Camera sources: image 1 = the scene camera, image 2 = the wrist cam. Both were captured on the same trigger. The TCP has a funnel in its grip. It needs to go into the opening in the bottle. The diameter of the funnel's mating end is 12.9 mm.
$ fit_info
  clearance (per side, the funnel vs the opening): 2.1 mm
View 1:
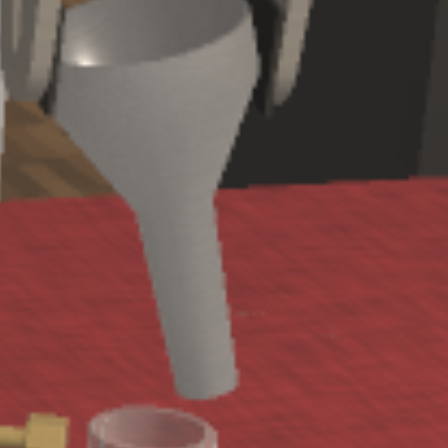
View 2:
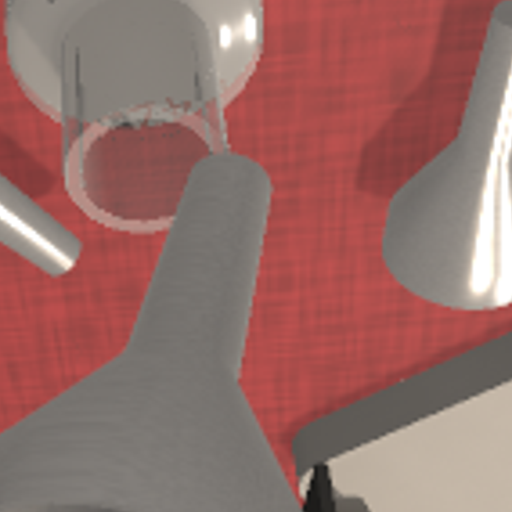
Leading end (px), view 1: [207, 385]
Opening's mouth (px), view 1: [154, 430]
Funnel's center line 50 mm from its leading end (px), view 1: [156, 108]
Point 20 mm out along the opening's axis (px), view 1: [165, 317]
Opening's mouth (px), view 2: [146, 171]
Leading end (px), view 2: [229, 186]
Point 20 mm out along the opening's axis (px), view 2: [157, 281]
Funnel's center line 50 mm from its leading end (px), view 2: [145, 499]
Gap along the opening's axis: 6.4 mm
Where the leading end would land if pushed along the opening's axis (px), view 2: [224, 152]
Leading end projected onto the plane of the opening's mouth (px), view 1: [203, 421]
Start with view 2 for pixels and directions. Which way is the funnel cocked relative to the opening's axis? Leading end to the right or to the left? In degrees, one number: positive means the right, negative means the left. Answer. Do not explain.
15
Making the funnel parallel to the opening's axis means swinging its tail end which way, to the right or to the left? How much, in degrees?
Right, 15°
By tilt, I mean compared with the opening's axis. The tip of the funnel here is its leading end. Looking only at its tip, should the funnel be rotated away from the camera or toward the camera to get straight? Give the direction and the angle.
Toward the camera, 3°
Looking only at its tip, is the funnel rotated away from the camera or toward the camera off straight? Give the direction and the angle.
Away from the camera, 3°
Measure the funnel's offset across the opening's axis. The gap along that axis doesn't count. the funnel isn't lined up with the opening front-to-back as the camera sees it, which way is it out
forward, toward the camera
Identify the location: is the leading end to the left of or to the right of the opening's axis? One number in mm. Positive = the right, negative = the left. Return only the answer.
10.1
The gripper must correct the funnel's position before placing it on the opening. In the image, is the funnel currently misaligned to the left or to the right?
To the right
